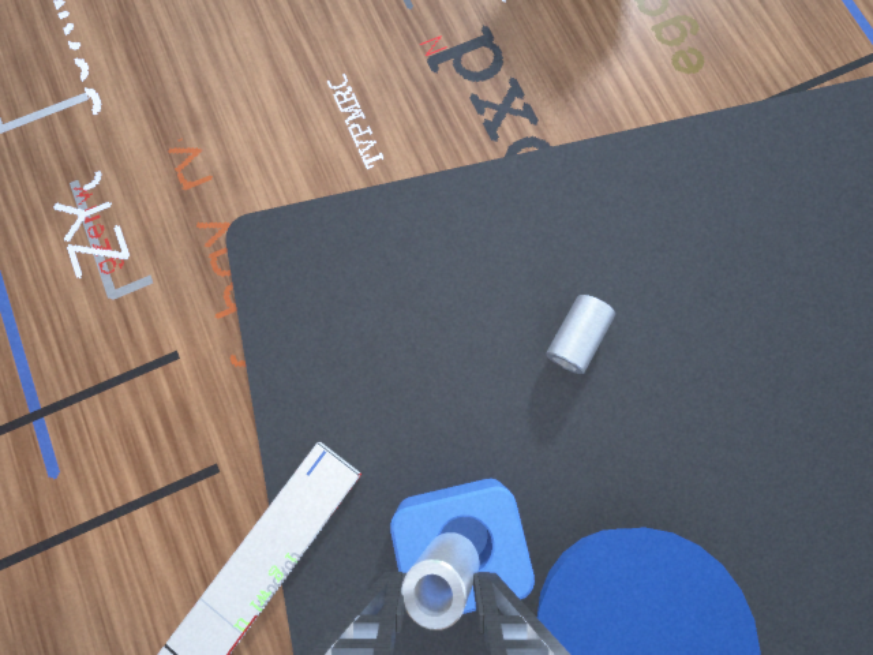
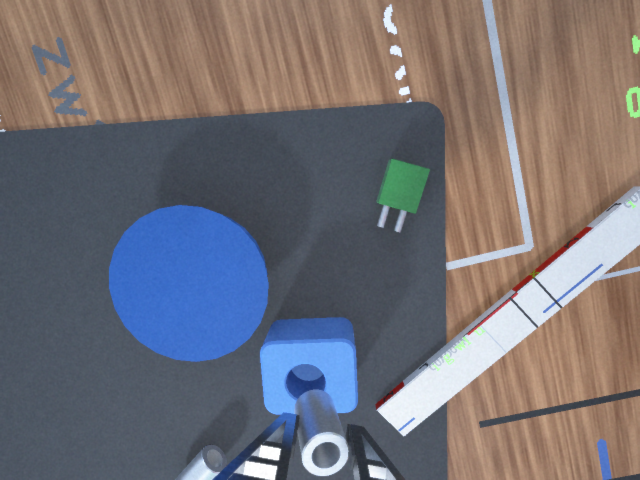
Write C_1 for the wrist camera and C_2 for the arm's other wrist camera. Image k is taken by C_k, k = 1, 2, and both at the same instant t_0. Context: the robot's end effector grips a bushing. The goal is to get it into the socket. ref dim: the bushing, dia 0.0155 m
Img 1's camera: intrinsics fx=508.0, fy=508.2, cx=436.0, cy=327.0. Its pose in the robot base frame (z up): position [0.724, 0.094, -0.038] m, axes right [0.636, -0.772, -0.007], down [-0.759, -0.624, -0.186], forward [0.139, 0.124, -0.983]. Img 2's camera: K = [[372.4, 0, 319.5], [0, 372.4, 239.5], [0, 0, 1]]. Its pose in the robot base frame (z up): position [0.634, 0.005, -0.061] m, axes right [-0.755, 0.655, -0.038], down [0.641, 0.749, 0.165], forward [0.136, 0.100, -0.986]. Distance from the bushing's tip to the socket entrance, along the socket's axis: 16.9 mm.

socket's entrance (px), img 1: [465, 545]
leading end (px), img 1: [451, 561]
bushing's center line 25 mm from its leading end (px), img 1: [433, 594]
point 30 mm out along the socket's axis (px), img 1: [470, 573]
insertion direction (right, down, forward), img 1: [0.01, 0.19, 0.98]
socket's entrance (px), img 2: [305, 383]
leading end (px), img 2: [314, 408]
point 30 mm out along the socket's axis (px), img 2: [299, 429]
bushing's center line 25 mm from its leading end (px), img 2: [325, 454]
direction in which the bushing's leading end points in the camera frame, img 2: [-0.16, -0.15, 0.98]
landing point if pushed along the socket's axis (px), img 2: [316, 384]
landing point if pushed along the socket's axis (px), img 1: [450, 547]
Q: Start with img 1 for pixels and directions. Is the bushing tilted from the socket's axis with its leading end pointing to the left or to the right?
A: right
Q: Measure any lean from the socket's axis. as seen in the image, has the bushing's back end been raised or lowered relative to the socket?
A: it's been lowered.
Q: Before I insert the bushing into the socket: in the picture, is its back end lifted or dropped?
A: Dropped
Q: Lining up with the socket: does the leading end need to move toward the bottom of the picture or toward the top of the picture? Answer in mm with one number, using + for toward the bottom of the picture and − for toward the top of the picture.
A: 0
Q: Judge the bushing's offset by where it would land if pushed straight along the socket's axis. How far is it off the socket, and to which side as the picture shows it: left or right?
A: 5 mm to the left
